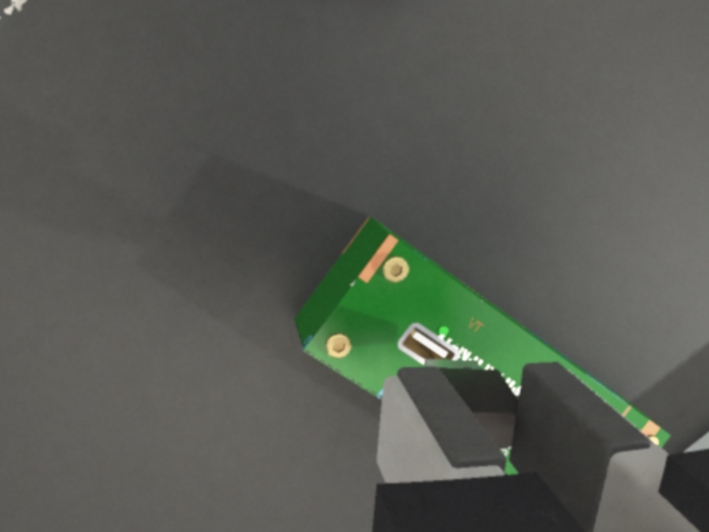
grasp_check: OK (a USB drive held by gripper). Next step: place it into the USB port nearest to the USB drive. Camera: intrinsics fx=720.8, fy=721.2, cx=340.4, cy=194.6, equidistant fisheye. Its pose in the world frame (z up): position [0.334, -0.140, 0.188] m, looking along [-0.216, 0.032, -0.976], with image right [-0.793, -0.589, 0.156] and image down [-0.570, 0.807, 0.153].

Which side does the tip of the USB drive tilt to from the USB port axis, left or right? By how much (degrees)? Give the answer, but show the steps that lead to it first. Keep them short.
Tip at (449, 368)
20 mm back along its center line: (467, 405)
If it were straight, that would be at (479, 406)
The difference has a component of 11.9 px left
At about 4.85 px/mm, that's 11.9 / 4.85 = 2.5 mm
Its back end leans asin(2.5 / 20) = 7° that way, so its tip points right
Answer: 7 degrees right

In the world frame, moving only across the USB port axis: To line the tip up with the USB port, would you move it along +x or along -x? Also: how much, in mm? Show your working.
Move right ≈ -2.5 mm, along [-0.80, -0.60, 0.00]
Move toward the bottom of the picture ≈ -1.7 mm, along [-0.60, 0.80, 0.00]
x: -2.5 × -0.8 + -1.7 × -0.6 = 3.0 mm
Answer: 3.0 mm +x

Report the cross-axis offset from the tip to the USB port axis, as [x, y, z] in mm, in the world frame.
[3.0, 0.1, 0.0]

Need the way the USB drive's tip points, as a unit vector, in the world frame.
[-0.11, -0.05, -0.99]

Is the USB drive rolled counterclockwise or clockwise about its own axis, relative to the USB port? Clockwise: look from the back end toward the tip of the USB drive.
counterclockwise

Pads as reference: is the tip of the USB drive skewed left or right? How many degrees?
7 degrees right

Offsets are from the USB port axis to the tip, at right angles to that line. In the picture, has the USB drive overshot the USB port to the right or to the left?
It has overshot to the right.

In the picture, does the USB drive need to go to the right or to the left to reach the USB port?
It needs to go to the left.

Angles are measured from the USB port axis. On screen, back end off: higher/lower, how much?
Higher, 2°

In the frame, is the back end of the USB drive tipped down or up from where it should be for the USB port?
up

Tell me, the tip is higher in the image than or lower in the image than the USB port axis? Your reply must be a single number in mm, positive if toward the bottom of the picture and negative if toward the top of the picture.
1.7

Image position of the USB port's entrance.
(429, 349)

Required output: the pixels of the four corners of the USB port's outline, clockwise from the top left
(414, 326), (456, 353), (442, 371), (400, 344)

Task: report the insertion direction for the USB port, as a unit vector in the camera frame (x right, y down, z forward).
[-0.16, -0.15, 0.98]

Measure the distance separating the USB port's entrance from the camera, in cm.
16.7 cm

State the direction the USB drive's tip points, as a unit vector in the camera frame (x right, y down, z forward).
[-0.03, -0.13, 0.99]

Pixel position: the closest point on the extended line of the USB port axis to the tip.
(439, 362)

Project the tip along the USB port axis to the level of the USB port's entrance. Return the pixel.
(439, 355)

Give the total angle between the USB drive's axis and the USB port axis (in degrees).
7
